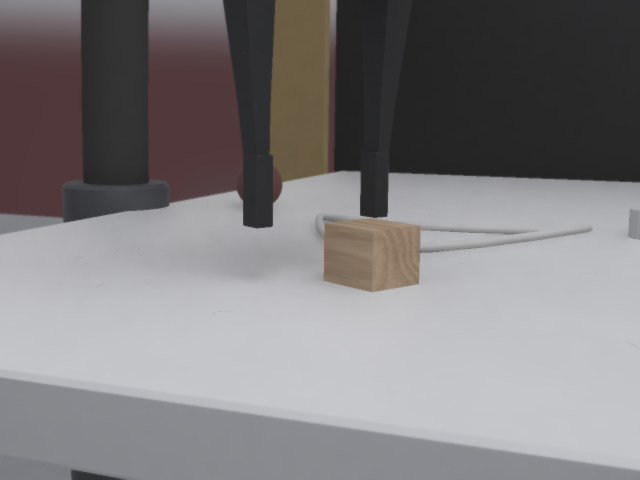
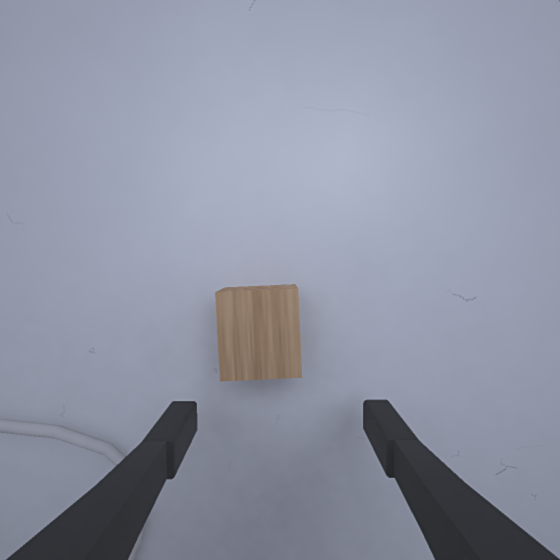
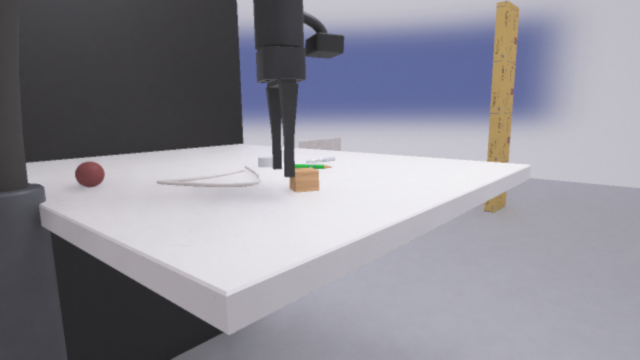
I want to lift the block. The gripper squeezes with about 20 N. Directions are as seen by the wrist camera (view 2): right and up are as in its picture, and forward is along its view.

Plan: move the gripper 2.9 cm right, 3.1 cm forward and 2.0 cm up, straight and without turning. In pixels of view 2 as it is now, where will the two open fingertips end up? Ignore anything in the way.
(272, 352) and (410, 351)

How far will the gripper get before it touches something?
About 2.1 cm

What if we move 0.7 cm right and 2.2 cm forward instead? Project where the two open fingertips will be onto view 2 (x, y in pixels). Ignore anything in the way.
(222, 399) and (367, 398)

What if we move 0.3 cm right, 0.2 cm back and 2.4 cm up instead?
(204, 355) and (371, 354)

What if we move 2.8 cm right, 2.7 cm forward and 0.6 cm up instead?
(270, 382) and (411, 381)

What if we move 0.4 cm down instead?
(197, 425) and (362, 424)

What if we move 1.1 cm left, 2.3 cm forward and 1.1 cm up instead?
(184, 375) and (329, 375)
